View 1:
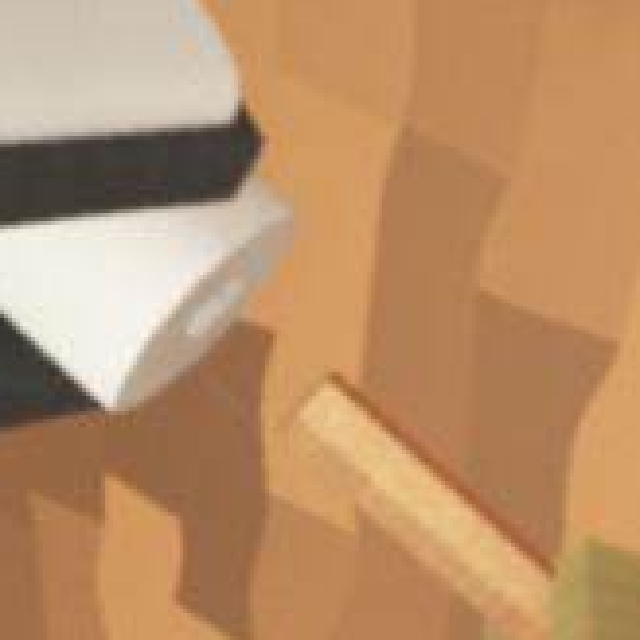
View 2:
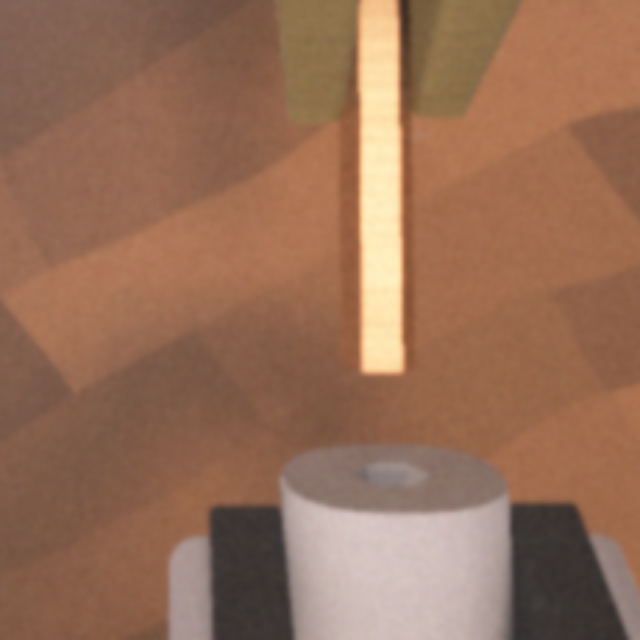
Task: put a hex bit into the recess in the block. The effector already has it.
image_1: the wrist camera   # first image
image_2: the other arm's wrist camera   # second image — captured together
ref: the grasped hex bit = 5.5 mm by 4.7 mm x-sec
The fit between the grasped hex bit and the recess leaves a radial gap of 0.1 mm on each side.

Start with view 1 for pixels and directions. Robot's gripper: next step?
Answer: Swing the hex bit's rear end 4.1° closer to the camera, pivoting on its tip. Move the hex bit 1.1 mm farther from the camera. Then guide it straight in.
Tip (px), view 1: (303, 399)
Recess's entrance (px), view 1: (210, 311)
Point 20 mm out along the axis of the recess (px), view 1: (450, 535)
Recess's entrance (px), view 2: (391, 474)
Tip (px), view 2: (378, 369)
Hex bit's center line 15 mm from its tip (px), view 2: (375, 163)
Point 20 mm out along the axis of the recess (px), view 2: (382, 200)
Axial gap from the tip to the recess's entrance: 7.8 mm
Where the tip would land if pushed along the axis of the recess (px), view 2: (381, 478)
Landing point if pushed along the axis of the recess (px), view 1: (207, 309)
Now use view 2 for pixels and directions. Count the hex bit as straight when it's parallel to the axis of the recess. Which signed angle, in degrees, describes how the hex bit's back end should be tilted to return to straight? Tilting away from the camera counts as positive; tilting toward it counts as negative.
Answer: -4.3°
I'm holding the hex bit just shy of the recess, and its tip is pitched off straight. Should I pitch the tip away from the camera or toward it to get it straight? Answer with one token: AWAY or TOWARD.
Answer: AWAY
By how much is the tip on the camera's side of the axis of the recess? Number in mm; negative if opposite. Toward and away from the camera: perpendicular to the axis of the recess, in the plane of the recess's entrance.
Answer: +0.9
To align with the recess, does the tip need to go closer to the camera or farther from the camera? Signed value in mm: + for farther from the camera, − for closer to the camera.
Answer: +0.9
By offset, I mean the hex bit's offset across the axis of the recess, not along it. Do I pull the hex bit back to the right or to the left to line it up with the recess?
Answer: right
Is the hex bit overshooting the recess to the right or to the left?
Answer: left
